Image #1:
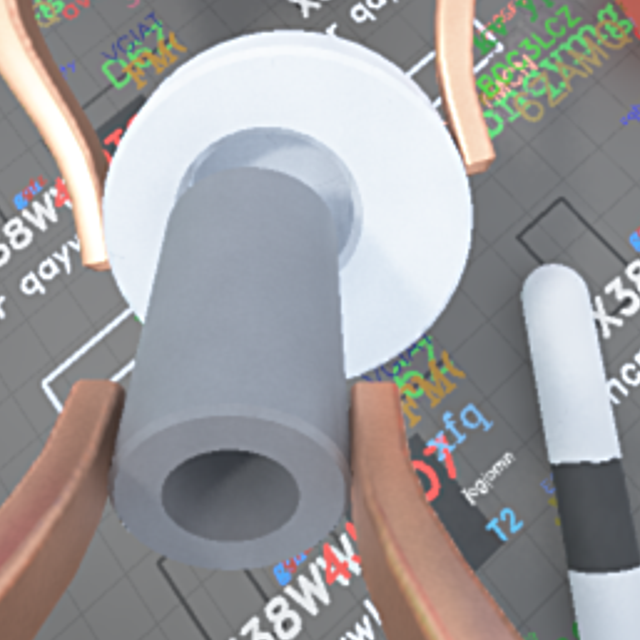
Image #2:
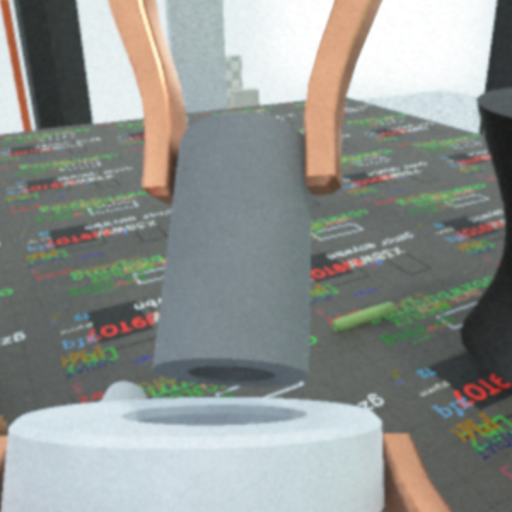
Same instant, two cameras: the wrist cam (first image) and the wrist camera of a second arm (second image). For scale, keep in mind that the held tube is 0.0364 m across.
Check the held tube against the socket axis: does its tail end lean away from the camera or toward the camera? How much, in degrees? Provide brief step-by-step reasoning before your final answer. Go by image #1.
Tip at (251, 239)
50 mm back along its center line: (235, 431)
If it were straight, that would be at (227, 376)
The difference has a component of 58.4 px away from the camera
At about 5.51 px/mm, that's 58.4 / 5.51 = 10.6 mm
Its tail end leans asin(10.6 / 50) = 12° that way, so its tip points toward the camera
Answer: away, 12 degrees
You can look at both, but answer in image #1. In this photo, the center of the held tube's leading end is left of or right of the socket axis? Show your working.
Tip at (251, 239), socket at (268, 216)
Gap along the axis ≈ 8.8 mm
Pushed straight in, it lands at (254, 222)
Its miss has a component of 13.3 px left
Scale that way ≈ 4.48 px/mm
Offset = 13.3 / 4.48 = 3.0 mm
Answer: left
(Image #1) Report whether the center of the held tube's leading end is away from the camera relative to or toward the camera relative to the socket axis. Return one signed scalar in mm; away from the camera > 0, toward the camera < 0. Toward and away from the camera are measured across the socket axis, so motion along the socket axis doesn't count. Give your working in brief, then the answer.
Image #1: tip at (251, 239), socket at (268, 216)
Image #2: tip at (231, 374), socket at (215, 413)
Let g be the gap along the axis, d the offset away from image #1's camera, and s the offset to the right in image #1
s ≈ -3.0 mm
In image #1 it looks 5.1 mm out along the axis: 0.4 g + 0.92 d + 0.02 s = 5.1
In image #2 it looks 8.8 mm out along the axis: 0.99 g + 0.09 d + 0.05 s = 8.8
Solving: g = 8.9 mm, d = 1.7 mm
Answer: +1.7
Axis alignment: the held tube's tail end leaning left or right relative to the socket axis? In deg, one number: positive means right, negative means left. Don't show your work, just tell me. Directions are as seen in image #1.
+3
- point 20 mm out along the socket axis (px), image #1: (263, 256)
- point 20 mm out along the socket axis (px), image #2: (217, 325)
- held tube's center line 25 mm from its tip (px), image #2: (238, 273)
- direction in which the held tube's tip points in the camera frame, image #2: [-0.03, 0.91, -0.41]
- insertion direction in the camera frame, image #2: [0.00, 0.98, -0.20]
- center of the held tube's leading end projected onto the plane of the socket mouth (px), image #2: (230, 413)
